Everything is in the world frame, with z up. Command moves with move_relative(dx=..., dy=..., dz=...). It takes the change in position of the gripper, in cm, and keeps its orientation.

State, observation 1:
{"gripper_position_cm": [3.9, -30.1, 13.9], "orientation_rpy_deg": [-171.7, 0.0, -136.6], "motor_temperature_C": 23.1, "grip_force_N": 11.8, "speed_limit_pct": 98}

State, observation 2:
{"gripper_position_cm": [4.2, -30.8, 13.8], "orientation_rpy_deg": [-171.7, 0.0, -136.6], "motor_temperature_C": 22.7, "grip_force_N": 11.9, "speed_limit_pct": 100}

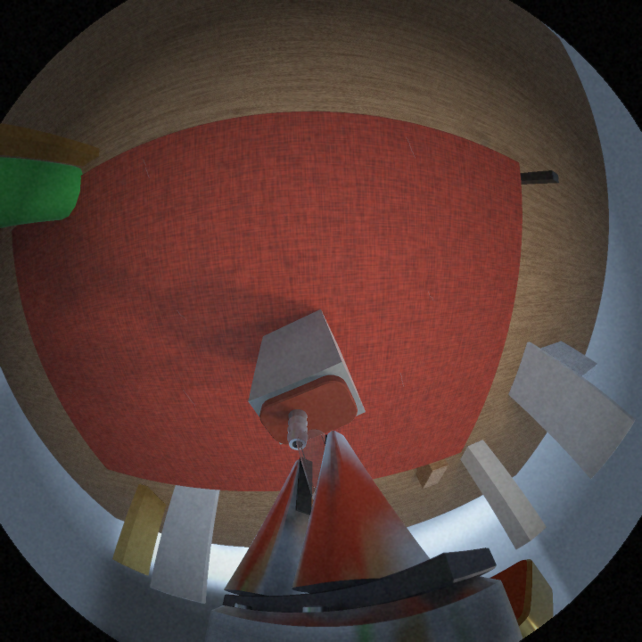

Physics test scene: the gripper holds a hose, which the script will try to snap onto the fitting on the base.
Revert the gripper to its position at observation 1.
move_relative(dx=-0.3, dy=0.7, dz=0.1)
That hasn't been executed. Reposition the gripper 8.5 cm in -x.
move_relative(dx=-8.5, dy=0.0, dz=0.0)
